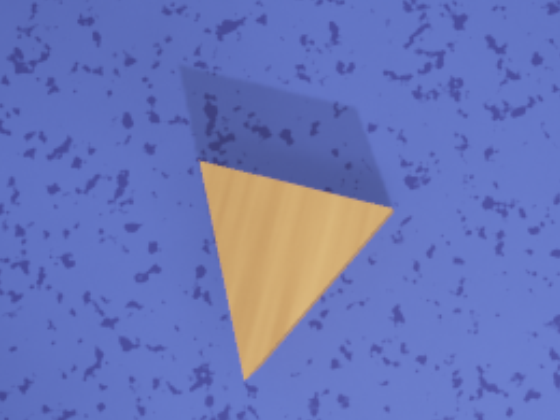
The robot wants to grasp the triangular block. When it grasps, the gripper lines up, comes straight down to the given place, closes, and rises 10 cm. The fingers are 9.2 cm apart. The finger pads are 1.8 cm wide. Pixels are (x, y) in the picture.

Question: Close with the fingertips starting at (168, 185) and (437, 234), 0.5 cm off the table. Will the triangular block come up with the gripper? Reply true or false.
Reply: true
